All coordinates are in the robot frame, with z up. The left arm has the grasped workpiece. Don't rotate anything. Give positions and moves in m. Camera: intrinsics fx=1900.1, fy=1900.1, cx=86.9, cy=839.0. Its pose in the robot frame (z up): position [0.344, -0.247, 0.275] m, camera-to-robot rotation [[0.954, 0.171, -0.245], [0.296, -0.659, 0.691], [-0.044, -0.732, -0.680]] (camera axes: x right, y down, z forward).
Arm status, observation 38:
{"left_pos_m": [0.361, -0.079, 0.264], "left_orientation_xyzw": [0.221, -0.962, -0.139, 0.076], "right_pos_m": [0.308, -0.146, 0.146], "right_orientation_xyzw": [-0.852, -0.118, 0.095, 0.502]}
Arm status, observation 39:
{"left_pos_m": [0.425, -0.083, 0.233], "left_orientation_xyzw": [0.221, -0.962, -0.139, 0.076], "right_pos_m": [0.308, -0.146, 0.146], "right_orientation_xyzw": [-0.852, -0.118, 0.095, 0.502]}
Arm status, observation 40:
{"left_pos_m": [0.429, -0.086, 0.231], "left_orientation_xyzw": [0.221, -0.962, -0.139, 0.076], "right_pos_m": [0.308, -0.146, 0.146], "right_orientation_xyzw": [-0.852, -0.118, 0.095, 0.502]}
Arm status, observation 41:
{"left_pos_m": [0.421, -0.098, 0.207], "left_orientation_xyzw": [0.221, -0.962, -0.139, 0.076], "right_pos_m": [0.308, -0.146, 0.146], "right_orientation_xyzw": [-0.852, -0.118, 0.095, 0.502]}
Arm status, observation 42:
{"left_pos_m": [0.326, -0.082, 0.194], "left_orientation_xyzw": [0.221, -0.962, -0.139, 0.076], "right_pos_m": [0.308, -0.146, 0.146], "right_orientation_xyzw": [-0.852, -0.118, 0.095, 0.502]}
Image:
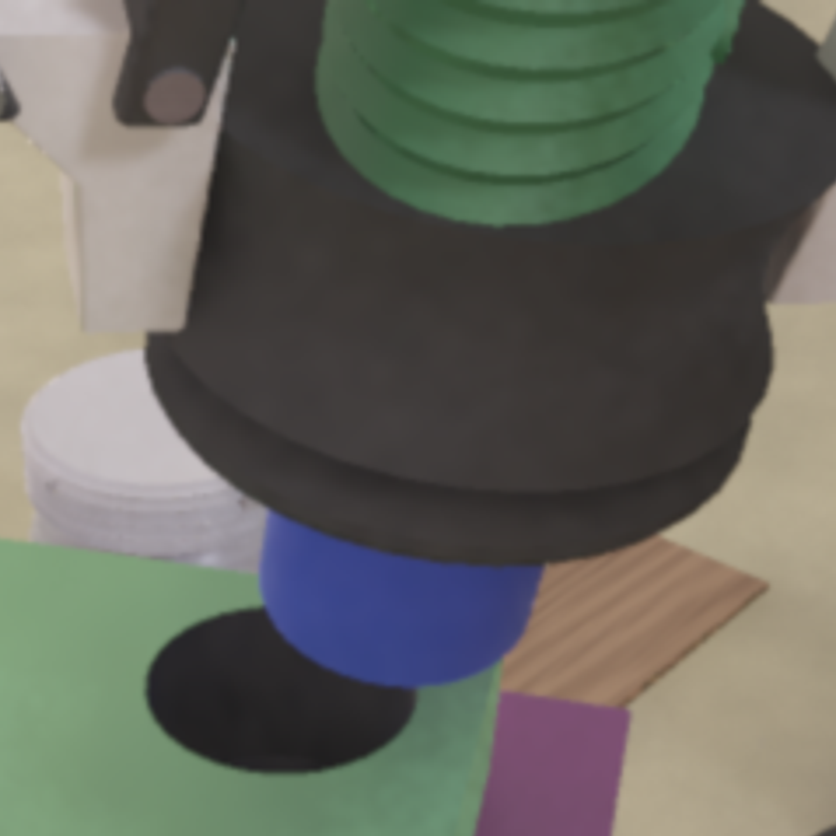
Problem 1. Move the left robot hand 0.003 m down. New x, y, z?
[0.326, -0.082, 0.191]
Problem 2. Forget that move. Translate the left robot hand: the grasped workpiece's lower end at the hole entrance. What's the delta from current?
[-0.011, -0.006, -0.010]
